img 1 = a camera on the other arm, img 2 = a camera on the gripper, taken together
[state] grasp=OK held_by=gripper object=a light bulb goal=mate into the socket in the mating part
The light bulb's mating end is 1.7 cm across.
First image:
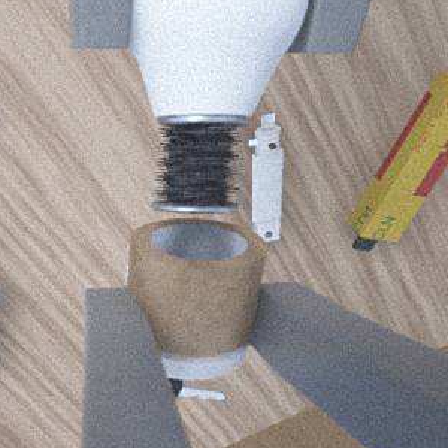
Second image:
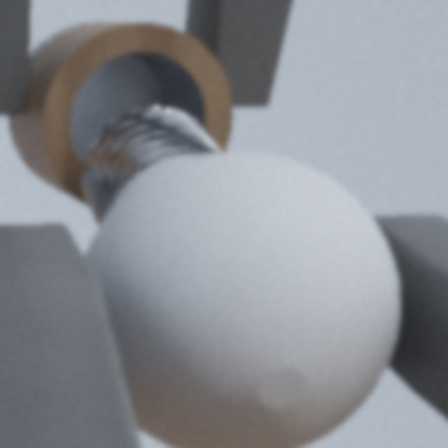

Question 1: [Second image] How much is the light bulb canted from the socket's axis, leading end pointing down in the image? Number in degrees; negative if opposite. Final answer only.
-16
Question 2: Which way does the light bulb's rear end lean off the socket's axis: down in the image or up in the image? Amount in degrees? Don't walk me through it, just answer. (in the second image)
Down, 16°
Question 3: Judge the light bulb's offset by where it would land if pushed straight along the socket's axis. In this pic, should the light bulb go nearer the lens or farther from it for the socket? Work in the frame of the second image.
Nearer
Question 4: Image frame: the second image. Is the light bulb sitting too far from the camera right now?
Yes
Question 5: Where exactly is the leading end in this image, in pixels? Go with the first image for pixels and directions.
(193, 210)
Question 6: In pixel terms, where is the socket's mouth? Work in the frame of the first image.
(197, 241)
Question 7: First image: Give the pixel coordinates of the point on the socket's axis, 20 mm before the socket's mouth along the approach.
(213, 133)
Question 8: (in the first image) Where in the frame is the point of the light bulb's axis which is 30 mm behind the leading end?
(209, 41)
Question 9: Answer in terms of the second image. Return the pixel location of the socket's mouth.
(138, 122)
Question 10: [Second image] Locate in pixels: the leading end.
(145, 168)
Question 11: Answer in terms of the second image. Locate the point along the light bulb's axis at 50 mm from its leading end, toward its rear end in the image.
(276, 379)
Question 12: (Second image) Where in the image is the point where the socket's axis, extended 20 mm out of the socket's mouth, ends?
(191, 136)
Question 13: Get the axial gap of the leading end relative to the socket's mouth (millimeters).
4.2 mm
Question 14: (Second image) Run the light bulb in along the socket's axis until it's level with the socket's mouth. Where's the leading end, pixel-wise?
(136, 164)
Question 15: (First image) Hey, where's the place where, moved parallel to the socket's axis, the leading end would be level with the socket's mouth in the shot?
(190, 230)
